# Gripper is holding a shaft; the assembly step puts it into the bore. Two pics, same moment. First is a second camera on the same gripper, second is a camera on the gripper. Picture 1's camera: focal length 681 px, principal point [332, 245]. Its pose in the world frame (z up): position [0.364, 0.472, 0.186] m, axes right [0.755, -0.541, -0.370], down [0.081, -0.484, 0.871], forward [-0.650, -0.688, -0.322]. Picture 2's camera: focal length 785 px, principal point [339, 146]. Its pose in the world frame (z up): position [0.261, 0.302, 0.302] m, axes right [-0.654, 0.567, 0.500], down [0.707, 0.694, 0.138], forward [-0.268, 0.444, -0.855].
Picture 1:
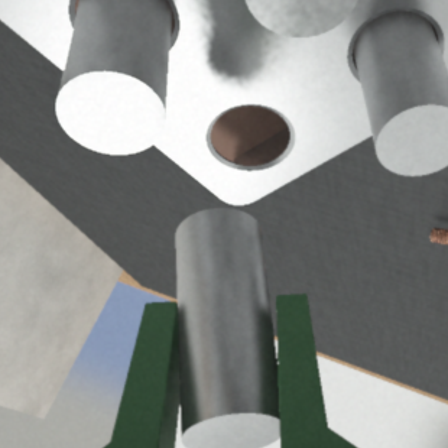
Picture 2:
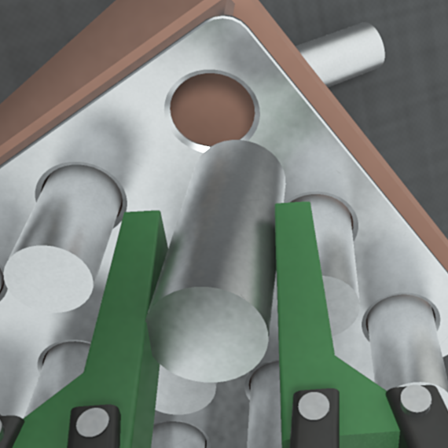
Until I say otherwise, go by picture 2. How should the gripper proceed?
Tilt the shaft's tail end 3° to the right and 2° further from the camera, pivoting on its tip. Shift the shaft 8.8 mm to the left and 2.3 mm further from the camera. Then guide it straight in.
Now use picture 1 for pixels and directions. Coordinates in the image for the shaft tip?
[219, 235]
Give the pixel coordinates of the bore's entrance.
[250, 139]
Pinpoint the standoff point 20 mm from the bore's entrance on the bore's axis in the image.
[253, 191]
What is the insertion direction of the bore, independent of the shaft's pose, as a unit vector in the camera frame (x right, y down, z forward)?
[-0.11, -0.77, 0.63]
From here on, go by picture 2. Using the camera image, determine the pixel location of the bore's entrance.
[212, 112]
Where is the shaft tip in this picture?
[239, 180]
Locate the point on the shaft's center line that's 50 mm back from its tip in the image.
[207, 331]
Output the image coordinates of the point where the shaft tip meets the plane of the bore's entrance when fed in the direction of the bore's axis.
[246, 110]
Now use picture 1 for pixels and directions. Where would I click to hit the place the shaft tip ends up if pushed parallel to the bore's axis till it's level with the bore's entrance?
[218, 142]
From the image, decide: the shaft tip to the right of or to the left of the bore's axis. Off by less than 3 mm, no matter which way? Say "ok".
left
